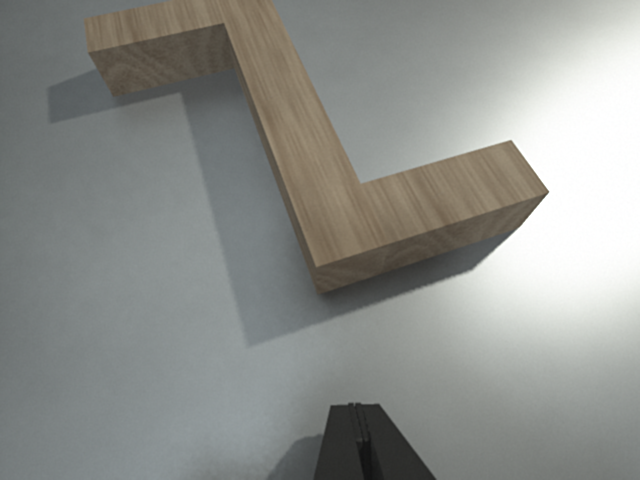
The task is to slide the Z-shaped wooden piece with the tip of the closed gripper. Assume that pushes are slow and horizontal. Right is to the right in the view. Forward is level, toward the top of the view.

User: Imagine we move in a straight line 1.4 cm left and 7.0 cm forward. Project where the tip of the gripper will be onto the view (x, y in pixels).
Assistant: (311, 230)

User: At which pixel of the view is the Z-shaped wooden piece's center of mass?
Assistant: (286, 115)

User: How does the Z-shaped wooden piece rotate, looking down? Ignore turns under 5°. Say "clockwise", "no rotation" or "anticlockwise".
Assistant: no rotation
